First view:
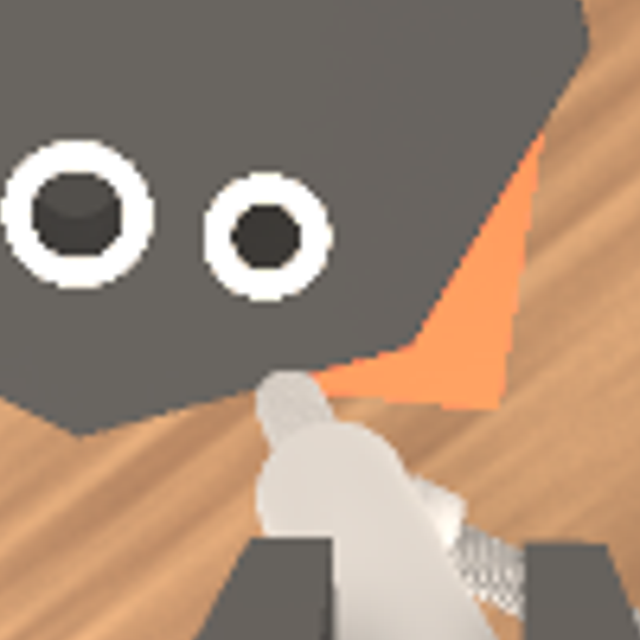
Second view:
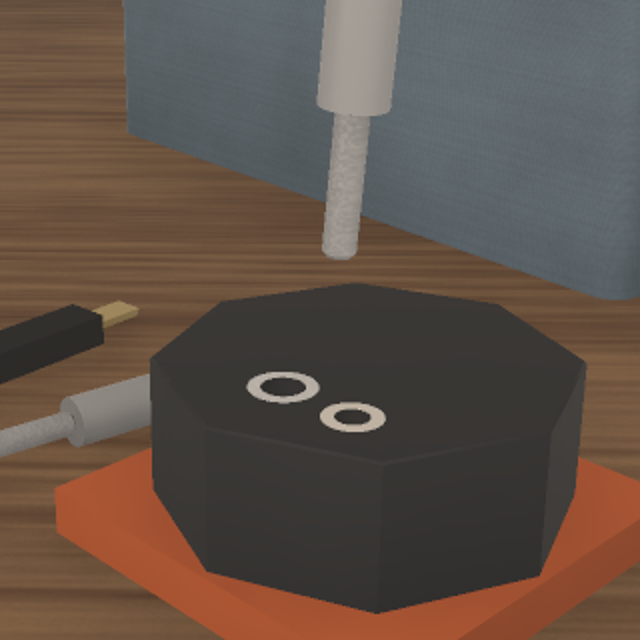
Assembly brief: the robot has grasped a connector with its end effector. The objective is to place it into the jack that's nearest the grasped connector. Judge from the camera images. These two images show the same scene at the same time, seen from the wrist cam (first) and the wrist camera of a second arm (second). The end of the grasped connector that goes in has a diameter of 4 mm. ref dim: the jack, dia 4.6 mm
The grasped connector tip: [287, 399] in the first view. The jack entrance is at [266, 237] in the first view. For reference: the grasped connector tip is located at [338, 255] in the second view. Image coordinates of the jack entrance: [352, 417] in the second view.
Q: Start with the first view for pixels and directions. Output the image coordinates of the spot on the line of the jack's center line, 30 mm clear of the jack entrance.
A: [296, 376]
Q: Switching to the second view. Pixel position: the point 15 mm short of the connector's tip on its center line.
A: [350, 131]
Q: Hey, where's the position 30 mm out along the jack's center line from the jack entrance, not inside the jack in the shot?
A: [359, 185]
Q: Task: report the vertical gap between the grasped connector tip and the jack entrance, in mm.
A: 22.3
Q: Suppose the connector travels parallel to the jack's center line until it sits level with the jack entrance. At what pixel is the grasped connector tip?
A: [334, 428]
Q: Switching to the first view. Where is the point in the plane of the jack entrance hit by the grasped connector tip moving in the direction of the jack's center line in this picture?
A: [266, 295]
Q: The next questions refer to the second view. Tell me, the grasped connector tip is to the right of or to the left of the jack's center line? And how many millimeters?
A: 2.2 mm left
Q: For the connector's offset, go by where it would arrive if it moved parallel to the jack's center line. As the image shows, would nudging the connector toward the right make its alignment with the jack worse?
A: No
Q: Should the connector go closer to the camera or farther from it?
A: Farther
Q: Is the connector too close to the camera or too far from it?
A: Too close
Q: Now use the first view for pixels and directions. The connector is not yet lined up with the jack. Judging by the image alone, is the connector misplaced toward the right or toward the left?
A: Toward the left
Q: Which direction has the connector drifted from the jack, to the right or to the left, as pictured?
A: It has drifted to the left.
